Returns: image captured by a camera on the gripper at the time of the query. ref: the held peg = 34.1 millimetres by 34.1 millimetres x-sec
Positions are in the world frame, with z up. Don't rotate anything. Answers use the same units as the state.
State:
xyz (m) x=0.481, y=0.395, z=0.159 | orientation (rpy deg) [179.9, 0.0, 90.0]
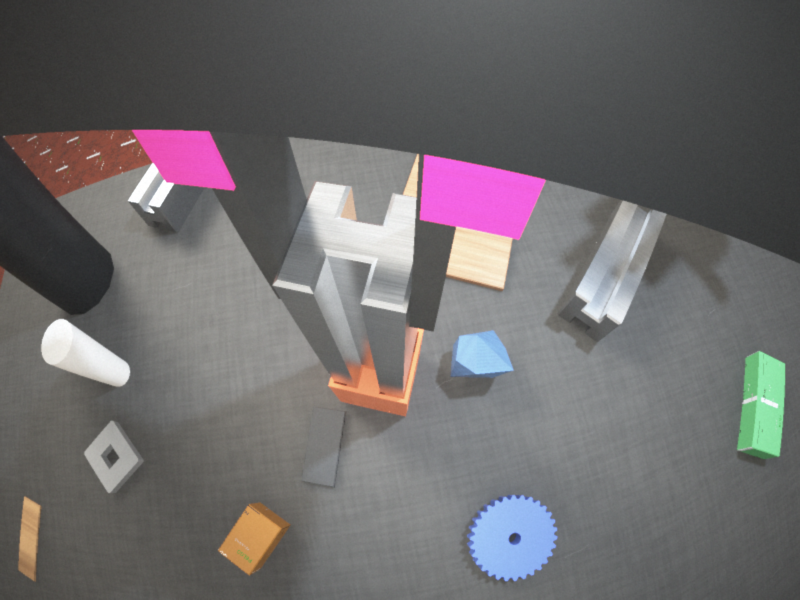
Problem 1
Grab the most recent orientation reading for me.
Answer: [179.9, 0.0, 90.0]
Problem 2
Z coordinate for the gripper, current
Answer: 0.159
